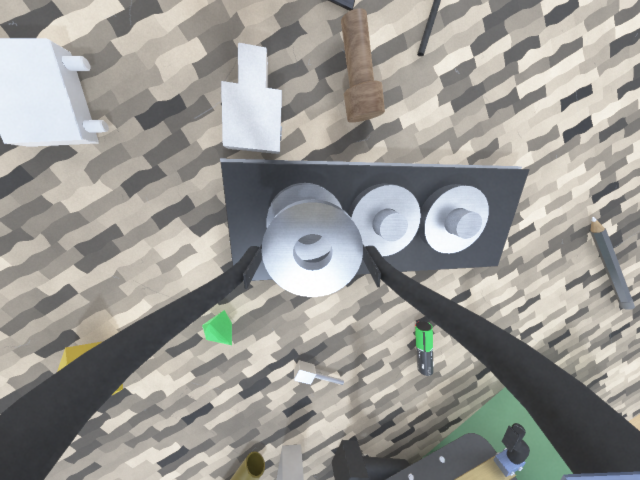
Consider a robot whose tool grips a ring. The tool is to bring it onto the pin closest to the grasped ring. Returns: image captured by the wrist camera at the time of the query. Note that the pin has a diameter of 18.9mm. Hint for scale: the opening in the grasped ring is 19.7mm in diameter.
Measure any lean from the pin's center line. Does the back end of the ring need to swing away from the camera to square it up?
Yes

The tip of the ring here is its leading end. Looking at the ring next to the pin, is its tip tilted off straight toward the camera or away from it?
Its tip is tilted off away from the camera.

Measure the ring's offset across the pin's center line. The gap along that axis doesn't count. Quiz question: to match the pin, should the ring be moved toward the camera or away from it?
Toward it

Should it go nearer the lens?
Yes

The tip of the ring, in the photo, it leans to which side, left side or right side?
right

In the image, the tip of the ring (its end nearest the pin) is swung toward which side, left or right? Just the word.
right
